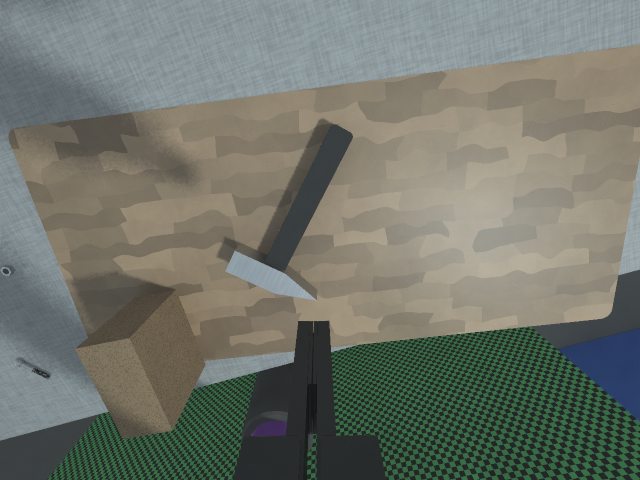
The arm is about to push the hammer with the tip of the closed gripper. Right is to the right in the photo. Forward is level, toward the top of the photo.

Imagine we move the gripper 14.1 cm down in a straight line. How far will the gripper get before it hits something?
All the way
